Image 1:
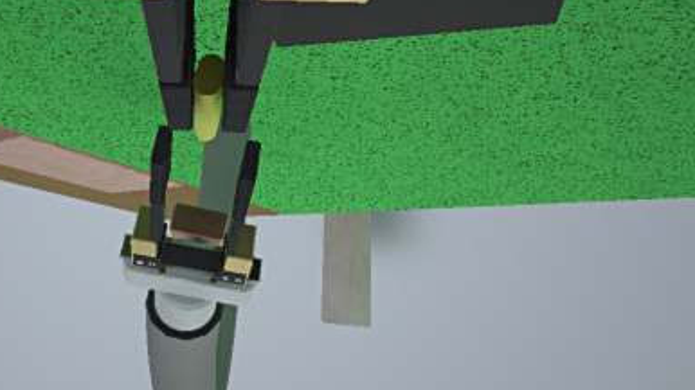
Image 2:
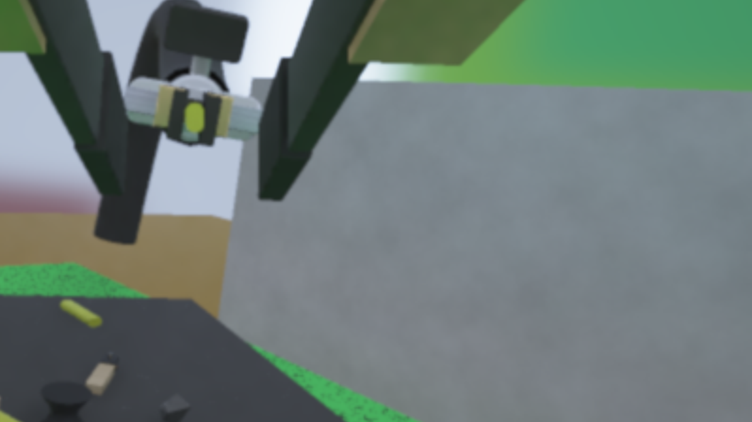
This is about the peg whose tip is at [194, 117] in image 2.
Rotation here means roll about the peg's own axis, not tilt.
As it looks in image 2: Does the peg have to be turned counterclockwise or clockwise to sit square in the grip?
clockwise
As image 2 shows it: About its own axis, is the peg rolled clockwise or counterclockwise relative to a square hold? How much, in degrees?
counterclockwise, 12 deg
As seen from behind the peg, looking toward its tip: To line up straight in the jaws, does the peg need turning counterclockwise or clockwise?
counterclockwise
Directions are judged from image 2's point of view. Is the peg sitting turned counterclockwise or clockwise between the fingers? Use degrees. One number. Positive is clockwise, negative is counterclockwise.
-12
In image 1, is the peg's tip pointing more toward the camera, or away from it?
away
